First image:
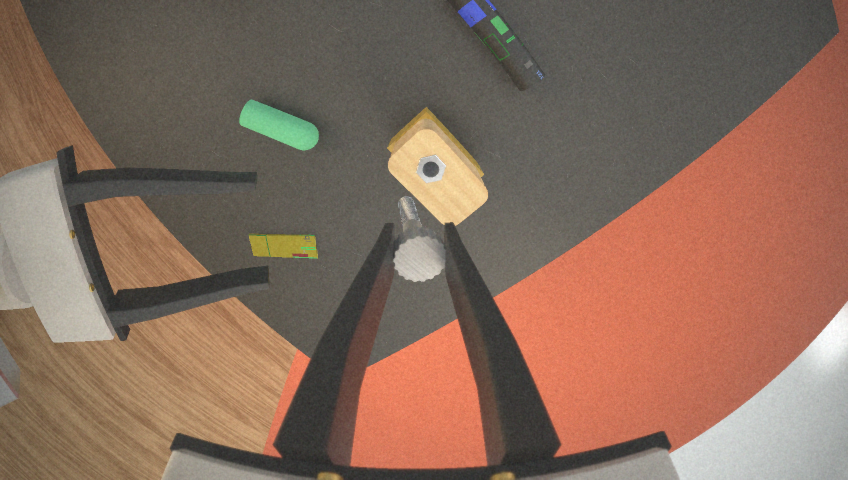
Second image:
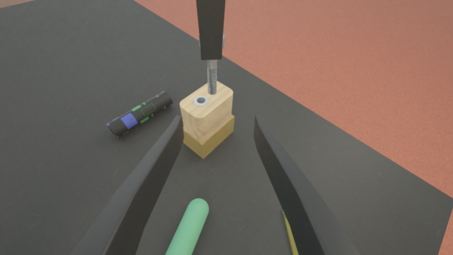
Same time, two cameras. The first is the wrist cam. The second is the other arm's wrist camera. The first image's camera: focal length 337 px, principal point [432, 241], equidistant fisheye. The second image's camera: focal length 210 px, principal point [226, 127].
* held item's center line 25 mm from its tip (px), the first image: [410, 222]
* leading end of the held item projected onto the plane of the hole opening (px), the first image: [407, 188]
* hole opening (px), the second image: [201, 100]
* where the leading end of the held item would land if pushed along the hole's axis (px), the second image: [212, 108]
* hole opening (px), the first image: [430, 169]
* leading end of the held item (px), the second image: [212, 92]
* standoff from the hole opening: 26 mm
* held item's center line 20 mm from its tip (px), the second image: [212, 76]
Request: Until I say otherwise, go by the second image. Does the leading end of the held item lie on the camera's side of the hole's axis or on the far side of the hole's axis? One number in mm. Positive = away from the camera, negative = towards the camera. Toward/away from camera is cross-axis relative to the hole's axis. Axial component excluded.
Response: -15
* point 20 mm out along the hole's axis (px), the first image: [431, 179]
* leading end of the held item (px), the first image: [405, 203]
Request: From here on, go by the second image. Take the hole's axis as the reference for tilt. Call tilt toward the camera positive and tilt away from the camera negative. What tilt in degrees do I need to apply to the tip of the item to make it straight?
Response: -9°
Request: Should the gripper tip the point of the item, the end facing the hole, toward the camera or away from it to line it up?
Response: Away from it
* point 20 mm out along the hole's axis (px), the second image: [200, 87]
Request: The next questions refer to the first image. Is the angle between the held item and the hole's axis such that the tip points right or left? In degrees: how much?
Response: 9 deg left
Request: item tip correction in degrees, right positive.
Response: 9
